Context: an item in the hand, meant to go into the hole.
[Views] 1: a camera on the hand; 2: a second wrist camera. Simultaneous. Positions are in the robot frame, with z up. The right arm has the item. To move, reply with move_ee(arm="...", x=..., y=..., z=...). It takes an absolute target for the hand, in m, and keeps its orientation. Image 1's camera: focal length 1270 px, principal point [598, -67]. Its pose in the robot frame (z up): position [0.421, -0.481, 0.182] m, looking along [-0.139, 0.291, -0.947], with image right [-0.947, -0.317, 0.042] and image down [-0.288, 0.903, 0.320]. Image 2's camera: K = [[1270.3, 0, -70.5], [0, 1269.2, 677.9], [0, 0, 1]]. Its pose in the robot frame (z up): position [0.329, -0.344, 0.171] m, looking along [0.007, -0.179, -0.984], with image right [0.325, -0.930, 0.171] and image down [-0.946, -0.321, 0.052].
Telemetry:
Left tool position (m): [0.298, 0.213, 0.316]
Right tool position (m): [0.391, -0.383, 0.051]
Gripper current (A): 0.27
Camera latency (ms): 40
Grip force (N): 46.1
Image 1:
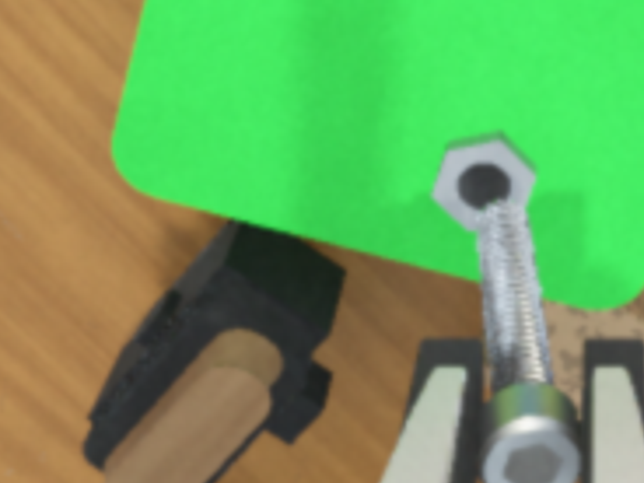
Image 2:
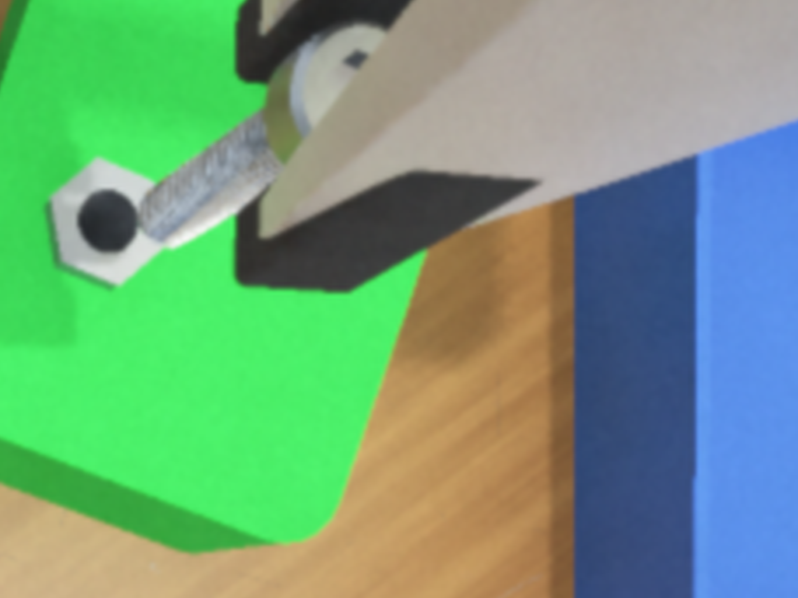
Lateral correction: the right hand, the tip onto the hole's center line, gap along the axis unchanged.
move_ee(arm="right", x=0.393, y=-0.379, z=0.051)
